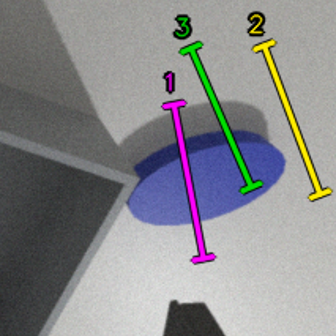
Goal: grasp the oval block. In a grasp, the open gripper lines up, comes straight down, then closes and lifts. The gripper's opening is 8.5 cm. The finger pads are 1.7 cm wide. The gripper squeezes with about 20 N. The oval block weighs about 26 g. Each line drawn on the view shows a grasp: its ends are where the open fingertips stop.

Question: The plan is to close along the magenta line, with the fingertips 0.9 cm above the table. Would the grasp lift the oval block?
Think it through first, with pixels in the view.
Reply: Open fingertips: [174, 104] and [203, 258]
Way in: clear.
The fingers overlap it by 0.5 cm from their tips.
Width at the pads: 3.6 cm
Once gripped, the pads press on it head-on.
Weight: about 26 g
Center of mass: [200, 178], 0.6 cm horizontally from the middle of where it's gripped
The pads can hold that.
Answer: Yes
